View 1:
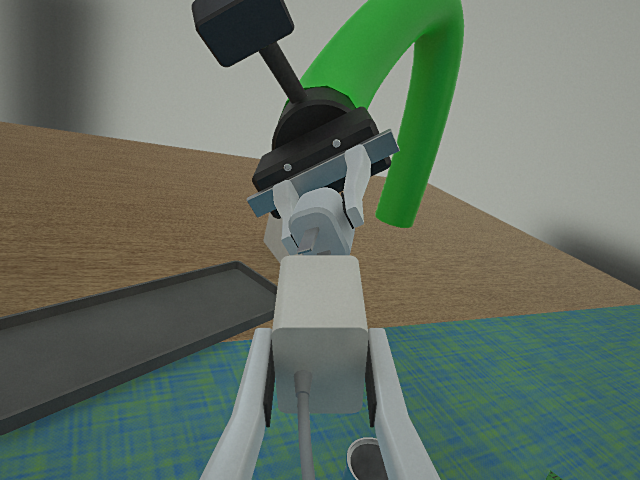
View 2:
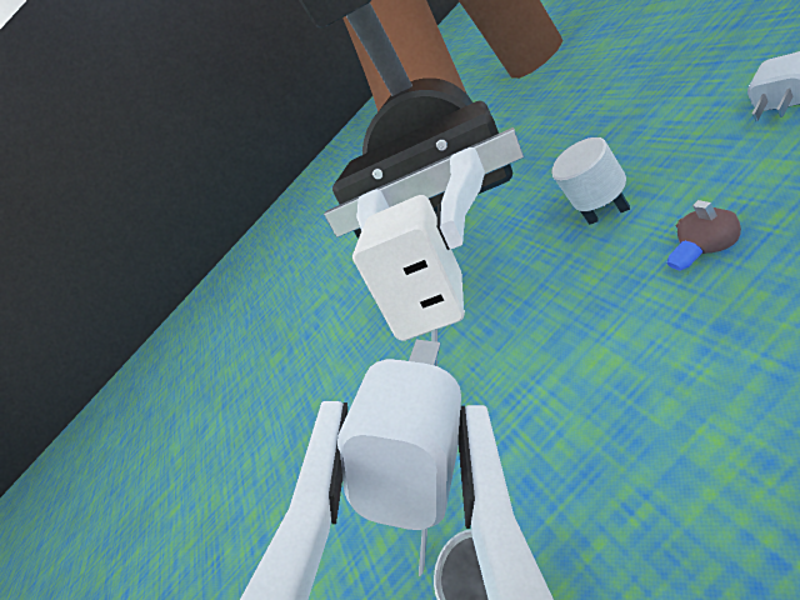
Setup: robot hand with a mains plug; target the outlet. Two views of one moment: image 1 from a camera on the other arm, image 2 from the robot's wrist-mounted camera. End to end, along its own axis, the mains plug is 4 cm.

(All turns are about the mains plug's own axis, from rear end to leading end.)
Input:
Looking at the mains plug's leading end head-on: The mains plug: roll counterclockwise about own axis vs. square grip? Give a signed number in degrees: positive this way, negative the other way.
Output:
-3
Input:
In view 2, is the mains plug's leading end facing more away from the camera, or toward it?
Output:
Away
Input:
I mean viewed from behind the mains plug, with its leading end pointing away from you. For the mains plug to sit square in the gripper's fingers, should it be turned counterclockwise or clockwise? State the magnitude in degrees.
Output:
3 deg clockwise
